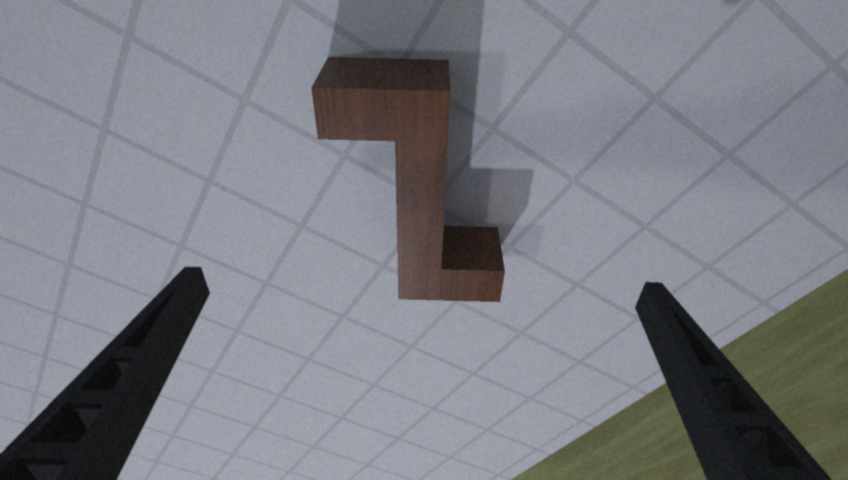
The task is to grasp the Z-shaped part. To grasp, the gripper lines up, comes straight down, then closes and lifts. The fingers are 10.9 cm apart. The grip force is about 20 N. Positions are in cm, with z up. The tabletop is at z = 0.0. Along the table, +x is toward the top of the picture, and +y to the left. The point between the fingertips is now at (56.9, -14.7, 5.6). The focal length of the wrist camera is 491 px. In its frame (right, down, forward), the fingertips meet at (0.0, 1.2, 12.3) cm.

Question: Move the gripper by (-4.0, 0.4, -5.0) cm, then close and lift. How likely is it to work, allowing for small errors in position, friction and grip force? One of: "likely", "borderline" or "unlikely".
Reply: unlikely

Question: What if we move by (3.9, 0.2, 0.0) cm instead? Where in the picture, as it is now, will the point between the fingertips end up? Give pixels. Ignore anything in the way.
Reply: (410, 148)

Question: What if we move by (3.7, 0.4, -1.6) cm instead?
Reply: (404, 120)

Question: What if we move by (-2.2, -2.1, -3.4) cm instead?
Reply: (487, 266)
